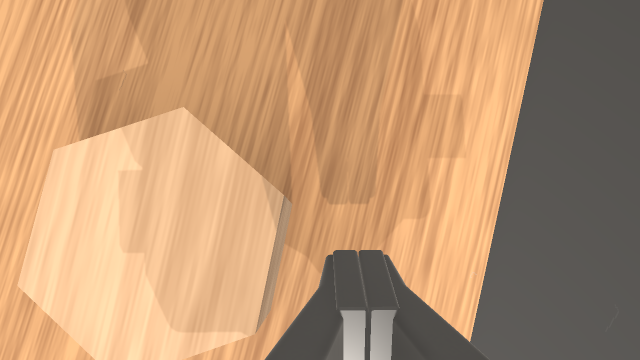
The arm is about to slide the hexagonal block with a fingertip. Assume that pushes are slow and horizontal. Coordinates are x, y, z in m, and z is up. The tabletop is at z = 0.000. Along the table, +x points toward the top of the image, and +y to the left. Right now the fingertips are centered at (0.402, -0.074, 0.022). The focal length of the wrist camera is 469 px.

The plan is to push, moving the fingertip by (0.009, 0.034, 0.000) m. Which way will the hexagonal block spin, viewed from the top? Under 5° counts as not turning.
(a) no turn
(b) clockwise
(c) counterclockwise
a
